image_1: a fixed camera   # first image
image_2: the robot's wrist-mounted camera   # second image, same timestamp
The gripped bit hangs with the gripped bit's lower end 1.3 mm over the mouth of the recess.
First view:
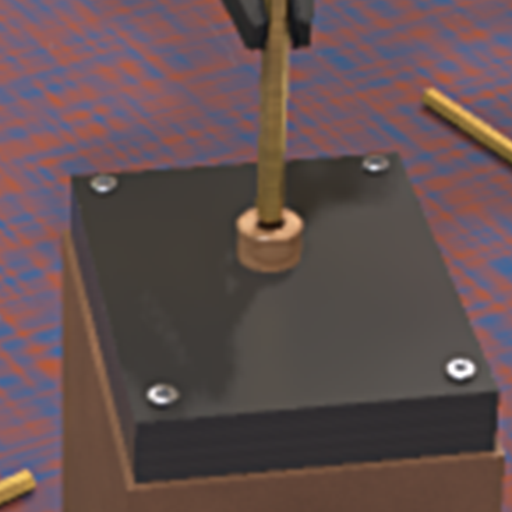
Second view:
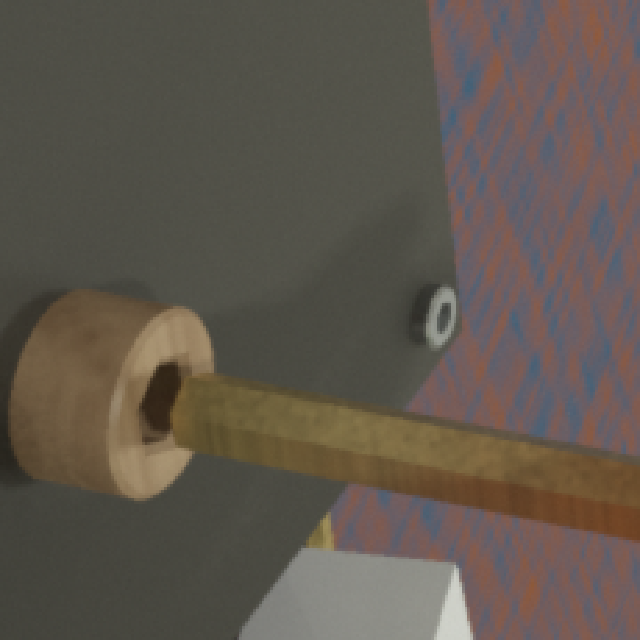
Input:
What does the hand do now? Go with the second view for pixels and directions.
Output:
It's lined up and straight, so guide it straight in.
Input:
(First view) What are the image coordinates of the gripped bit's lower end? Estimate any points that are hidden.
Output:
[269, 216]
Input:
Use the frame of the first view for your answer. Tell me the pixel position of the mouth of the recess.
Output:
[270, 222]
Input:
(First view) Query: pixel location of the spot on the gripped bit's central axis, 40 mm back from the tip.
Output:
[275, 15]
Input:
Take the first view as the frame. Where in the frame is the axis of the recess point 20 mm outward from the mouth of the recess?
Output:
[273, 123]
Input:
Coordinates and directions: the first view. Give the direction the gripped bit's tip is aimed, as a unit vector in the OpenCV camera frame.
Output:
[-0.05, 0.89, 0.45]
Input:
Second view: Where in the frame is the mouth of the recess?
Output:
[167, 404]
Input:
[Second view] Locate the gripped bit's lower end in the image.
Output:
[187, 408]
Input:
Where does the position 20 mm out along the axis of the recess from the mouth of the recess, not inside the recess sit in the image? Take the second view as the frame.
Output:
[480, 466]
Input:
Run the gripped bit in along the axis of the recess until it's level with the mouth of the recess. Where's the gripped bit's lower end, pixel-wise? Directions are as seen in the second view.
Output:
[168, 404]
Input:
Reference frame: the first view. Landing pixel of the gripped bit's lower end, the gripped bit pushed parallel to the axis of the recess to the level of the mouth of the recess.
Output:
[269, 222]
